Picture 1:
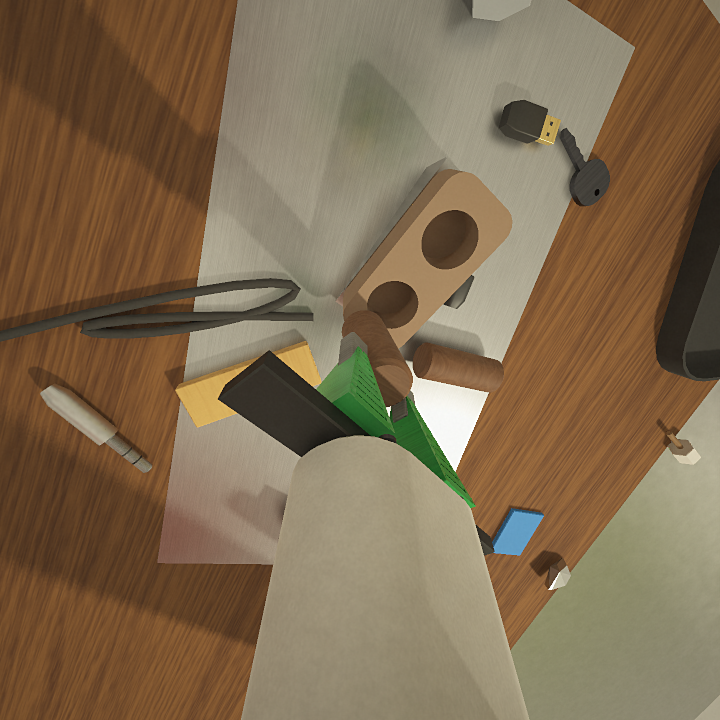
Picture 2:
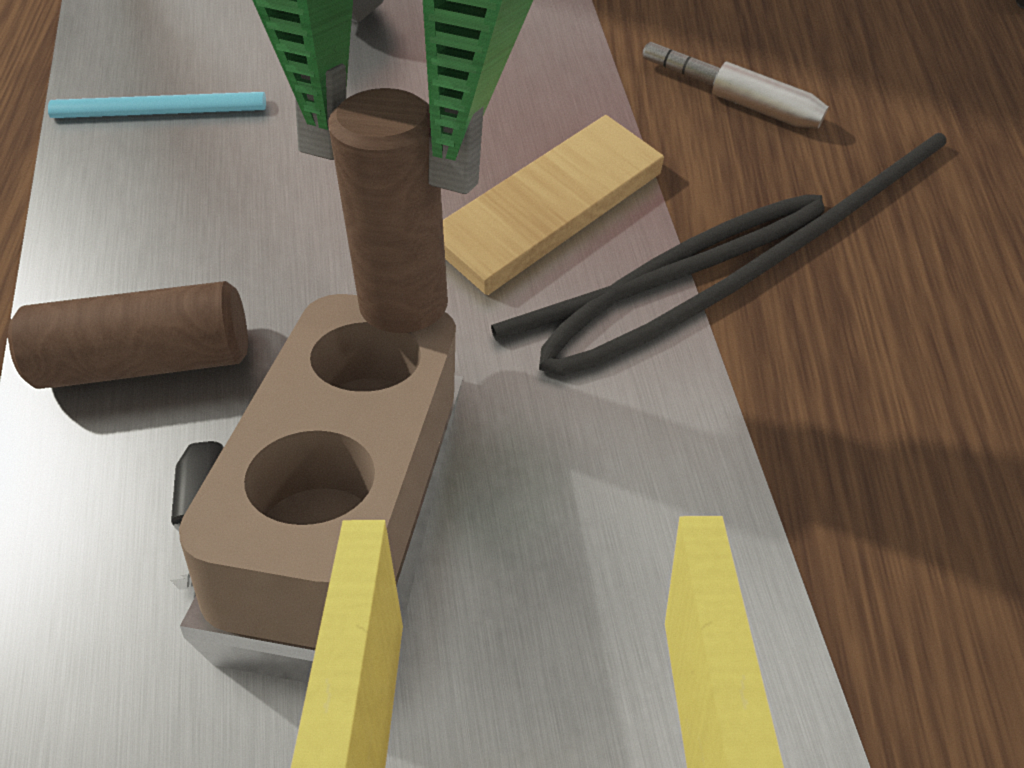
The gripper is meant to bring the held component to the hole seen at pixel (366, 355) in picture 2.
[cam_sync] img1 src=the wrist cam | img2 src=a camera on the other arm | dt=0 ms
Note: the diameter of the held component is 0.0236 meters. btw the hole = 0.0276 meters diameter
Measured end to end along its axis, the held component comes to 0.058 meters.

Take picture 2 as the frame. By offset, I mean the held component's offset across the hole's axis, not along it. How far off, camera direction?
18.0 mm too far from the camera.

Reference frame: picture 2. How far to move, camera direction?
18.0 mm toward the camera.

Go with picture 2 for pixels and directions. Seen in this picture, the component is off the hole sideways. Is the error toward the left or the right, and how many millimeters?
Toward the right, 10.3 mm

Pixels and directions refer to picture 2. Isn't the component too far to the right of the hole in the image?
Yes

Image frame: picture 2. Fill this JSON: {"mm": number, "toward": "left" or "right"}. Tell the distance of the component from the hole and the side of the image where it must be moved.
{"mm": 10.3, "toward": "left"}

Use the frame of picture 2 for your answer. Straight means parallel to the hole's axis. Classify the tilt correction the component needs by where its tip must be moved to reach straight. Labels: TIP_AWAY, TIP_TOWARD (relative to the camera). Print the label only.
TIP_TOWARD

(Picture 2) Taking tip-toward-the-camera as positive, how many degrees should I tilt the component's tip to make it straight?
6.7 degrees

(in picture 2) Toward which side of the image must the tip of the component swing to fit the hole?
Left

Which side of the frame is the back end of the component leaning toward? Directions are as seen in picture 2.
Left

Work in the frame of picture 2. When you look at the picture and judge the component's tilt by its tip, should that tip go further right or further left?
The tip should go further left.
